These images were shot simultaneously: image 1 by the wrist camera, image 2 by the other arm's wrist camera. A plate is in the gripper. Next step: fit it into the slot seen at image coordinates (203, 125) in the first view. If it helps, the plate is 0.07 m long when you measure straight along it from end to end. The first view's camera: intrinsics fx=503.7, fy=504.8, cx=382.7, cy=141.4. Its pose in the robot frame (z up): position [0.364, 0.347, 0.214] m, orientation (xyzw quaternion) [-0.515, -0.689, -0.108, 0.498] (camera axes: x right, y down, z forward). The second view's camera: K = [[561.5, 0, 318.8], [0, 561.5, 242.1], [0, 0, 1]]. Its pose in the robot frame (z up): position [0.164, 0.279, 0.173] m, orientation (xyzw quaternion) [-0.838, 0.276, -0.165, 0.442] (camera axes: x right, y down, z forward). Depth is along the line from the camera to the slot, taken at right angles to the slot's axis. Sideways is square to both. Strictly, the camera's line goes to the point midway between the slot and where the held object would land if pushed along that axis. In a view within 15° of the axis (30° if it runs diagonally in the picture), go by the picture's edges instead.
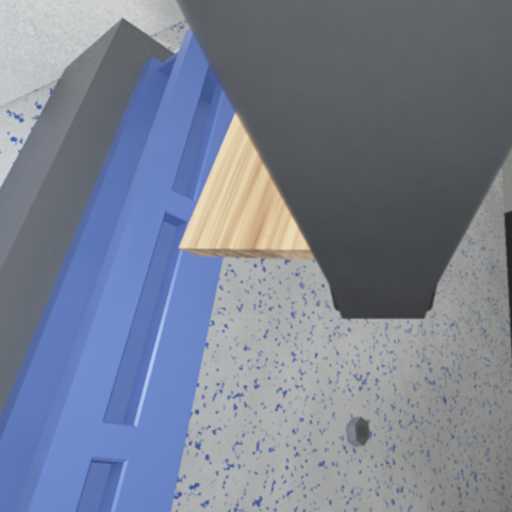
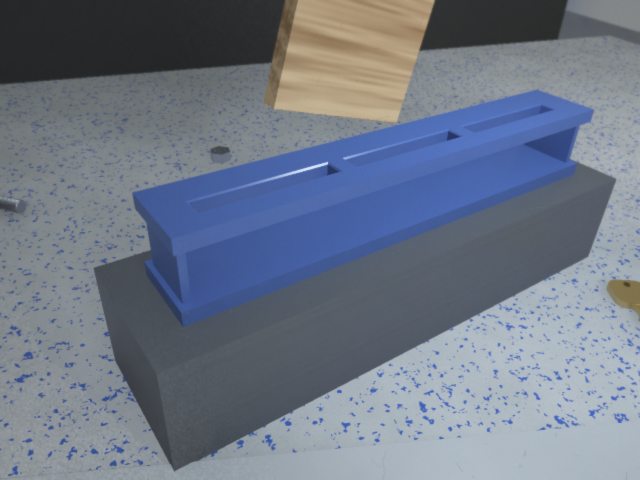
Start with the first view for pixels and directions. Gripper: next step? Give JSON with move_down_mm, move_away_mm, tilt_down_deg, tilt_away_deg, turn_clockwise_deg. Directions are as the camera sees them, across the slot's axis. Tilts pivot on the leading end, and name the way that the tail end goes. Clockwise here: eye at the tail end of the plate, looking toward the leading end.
{"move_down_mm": -13.7, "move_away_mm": 21.9, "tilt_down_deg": -10, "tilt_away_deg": 13, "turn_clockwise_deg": 0}
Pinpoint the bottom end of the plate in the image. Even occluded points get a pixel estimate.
(224, 163)
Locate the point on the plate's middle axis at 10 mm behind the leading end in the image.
(245, 160)
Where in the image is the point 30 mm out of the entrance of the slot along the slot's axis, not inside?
(261, 90)
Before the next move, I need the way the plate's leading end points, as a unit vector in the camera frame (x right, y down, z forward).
[-0.78, 0.12, 0.62]
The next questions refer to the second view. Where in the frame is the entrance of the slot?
(268, 185)
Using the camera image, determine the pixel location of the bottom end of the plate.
(334, 114)
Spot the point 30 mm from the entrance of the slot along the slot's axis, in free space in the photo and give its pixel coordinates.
(266, 100)
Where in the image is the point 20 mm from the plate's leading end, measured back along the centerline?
(350, 54)
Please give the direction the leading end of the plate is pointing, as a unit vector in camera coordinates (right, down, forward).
[-0.25, 0.89, 0.39]
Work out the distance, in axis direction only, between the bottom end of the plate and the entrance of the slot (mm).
21.2
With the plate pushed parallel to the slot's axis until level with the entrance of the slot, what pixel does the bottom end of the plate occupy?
(331, 169)
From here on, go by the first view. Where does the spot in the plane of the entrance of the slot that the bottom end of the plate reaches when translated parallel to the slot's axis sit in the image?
(181, 186)
